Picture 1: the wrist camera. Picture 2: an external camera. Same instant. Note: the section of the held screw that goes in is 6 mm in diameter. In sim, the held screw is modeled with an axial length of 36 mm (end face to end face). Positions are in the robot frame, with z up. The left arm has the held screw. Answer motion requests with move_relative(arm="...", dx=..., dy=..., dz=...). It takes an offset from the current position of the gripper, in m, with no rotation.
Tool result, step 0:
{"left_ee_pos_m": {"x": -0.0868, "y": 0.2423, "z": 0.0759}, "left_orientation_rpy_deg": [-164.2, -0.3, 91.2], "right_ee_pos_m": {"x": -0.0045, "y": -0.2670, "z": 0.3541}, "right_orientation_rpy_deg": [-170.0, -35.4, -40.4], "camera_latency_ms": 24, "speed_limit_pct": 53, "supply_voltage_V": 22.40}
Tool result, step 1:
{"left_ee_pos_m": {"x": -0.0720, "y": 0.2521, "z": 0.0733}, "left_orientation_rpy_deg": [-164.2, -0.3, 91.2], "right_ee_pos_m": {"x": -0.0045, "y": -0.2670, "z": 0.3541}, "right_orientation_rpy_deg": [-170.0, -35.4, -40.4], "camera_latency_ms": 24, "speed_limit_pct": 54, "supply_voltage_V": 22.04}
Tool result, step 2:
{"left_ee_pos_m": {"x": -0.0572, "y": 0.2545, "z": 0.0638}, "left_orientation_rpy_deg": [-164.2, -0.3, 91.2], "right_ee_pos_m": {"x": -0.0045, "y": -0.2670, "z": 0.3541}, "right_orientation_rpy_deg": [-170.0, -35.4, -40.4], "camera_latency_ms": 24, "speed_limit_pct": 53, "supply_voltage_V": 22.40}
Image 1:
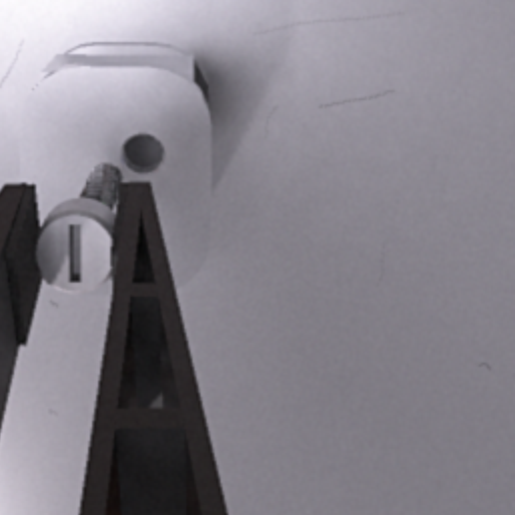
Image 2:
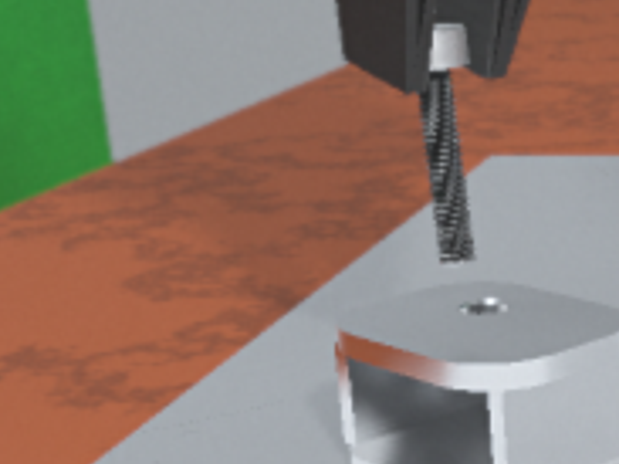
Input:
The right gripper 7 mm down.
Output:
move_relative(arm="right", dx=0.0000, dy=0.0000, dz=-0.0070)
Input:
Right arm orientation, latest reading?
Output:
[-170.0, -35.4, -40.4]
